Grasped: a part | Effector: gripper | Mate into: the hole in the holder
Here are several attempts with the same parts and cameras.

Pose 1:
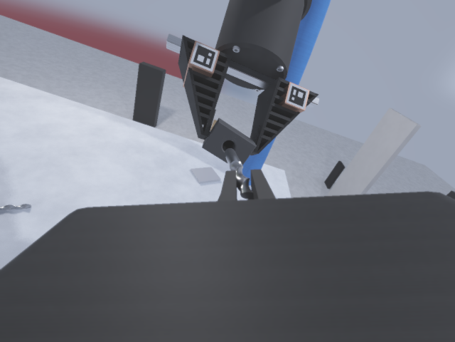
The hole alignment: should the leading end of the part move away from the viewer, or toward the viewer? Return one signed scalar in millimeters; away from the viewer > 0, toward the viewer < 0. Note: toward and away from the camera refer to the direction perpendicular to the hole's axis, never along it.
-2.3
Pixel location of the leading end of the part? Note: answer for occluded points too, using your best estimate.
(229,153)

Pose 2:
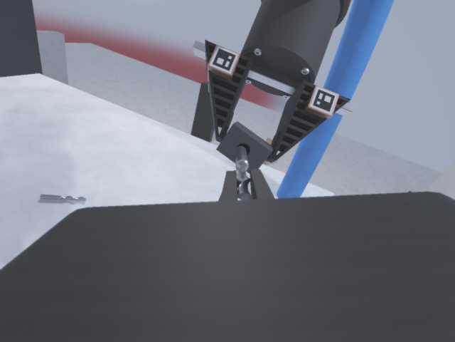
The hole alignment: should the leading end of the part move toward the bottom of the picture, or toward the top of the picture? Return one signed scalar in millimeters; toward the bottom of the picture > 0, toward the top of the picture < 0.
-0.3
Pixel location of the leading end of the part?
(240,150)

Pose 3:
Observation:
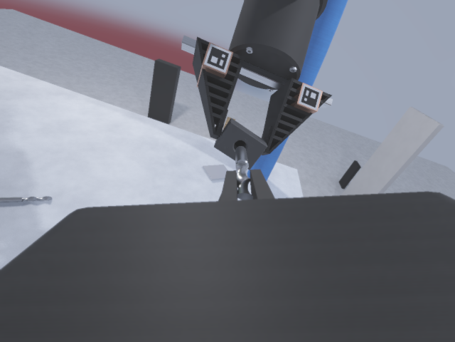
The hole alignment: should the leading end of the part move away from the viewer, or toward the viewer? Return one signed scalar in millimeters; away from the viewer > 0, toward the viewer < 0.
0.0
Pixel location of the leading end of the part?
(240,150)

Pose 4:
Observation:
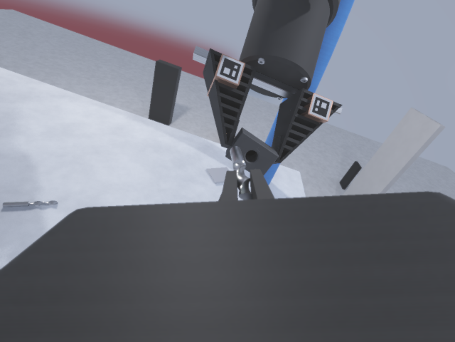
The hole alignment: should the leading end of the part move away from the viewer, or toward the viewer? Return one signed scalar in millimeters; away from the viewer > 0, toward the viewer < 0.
8.6
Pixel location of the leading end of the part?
(235,150)

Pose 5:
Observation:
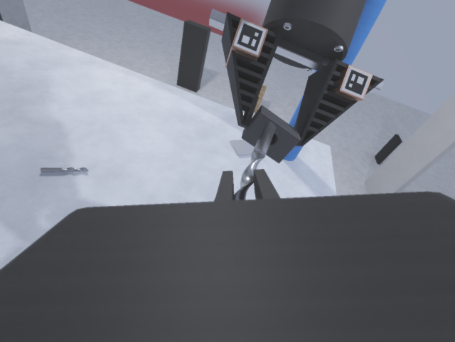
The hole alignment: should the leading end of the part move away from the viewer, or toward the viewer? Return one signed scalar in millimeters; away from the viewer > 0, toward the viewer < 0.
9.4
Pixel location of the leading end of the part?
(270,126)

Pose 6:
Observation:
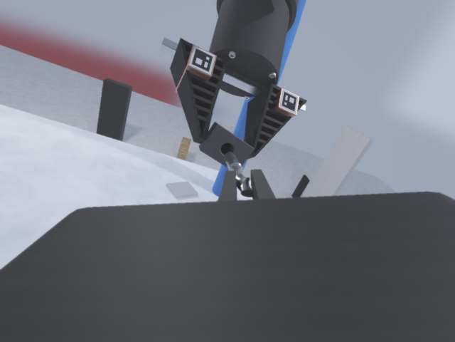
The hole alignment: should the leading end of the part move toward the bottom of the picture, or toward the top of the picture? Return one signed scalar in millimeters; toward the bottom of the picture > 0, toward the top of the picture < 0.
-3.8
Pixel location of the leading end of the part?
(229,156)

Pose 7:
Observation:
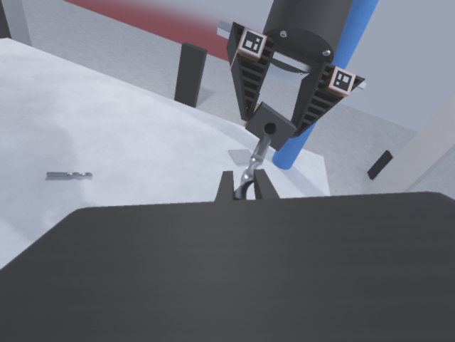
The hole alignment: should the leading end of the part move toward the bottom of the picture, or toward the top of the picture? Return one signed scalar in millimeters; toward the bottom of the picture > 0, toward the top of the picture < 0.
-0.7
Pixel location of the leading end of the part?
(265,140)

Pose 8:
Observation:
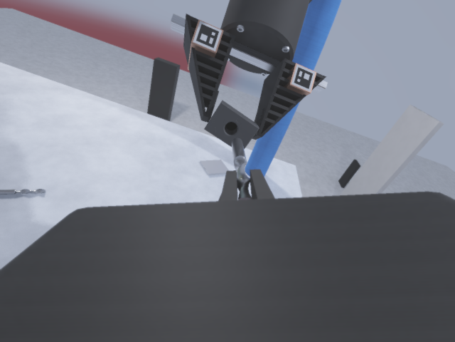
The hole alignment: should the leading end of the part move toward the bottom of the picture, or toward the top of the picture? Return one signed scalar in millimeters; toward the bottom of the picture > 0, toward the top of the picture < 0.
-7.3
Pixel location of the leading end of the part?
(236,142)
